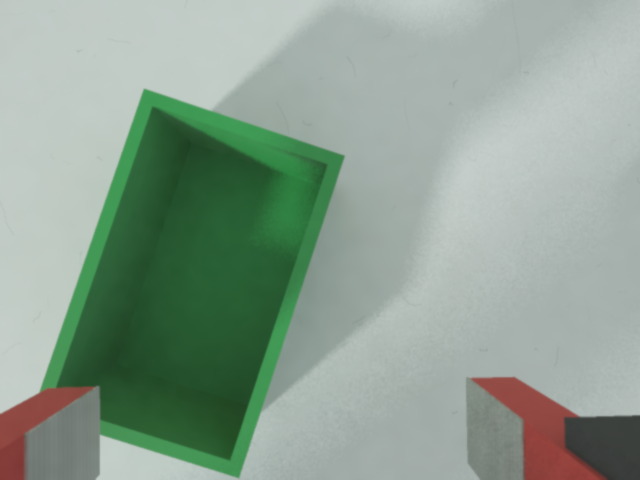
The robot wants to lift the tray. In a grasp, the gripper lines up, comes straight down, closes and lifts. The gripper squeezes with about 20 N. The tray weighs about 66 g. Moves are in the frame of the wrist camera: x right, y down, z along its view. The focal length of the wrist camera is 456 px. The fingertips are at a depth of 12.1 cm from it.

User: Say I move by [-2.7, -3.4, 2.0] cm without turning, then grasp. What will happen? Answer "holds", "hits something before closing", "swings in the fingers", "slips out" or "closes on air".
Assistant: holds
